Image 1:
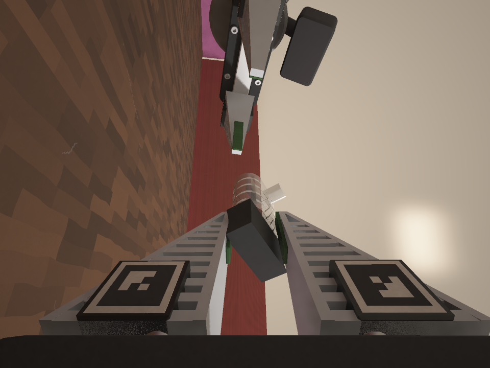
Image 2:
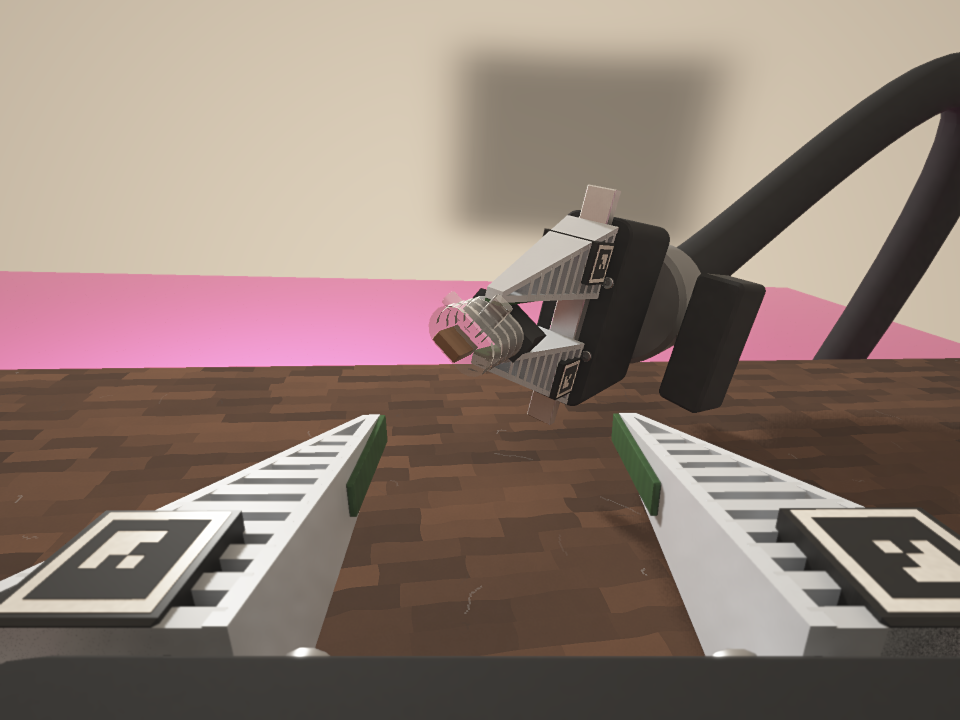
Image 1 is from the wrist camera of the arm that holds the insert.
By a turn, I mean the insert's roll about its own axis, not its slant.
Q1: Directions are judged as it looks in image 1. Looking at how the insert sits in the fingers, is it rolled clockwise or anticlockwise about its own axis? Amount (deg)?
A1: Anticlockwise, 30°
